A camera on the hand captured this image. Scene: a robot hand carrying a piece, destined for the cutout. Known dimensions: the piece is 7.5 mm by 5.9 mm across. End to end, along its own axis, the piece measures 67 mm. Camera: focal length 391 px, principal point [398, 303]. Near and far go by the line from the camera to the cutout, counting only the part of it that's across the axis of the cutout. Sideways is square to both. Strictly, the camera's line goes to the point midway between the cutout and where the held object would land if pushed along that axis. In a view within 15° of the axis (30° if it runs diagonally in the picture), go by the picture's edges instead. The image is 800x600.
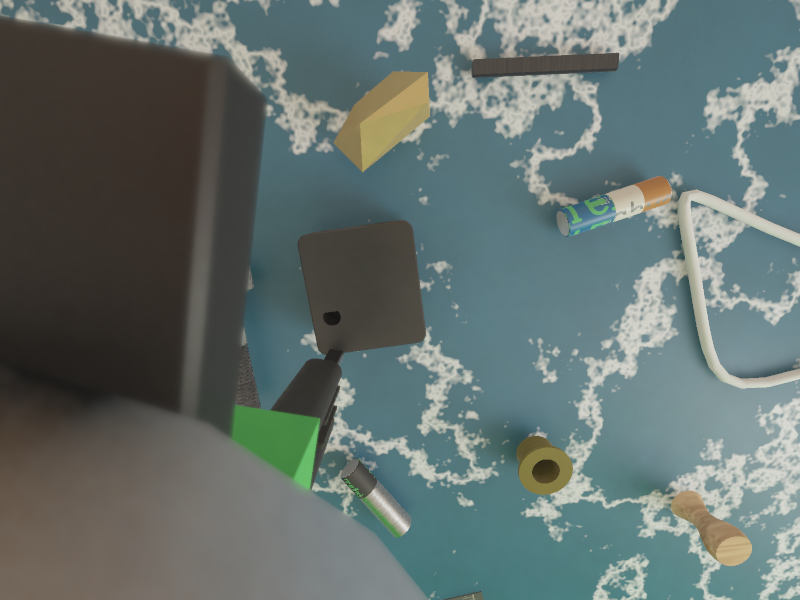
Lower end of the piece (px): [336, 354]
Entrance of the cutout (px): [331, 317]
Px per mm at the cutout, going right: 2.2
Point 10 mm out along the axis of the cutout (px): [328, 323]
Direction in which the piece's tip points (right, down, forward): [0.00, -0.16, 0.99]
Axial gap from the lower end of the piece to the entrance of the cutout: 0.3 mm
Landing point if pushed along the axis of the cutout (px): [336, 353]

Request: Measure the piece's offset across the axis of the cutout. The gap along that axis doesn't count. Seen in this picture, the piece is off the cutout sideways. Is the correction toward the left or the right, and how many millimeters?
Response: Toward the left, 9.4 mm

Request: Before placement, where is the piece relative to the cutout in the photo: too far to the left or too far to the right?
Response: It's too far to the right.

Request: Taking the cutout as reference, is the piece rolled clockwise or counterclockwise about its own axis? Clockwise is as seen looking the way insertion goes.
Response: Clockwise

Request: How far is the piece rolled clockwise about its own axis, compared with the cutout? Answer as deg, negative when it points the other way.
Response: 17.5

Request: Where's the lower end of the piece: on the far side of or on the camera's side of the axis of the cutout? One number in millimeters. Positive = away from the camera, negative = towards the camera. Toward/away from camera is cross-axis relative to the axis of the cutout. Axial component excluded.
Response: 15.5

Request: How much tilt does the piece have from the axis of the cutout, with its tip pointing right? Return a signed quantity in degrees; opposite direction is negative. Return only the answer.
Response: 2.1
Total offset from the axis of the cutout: 18.1 mm
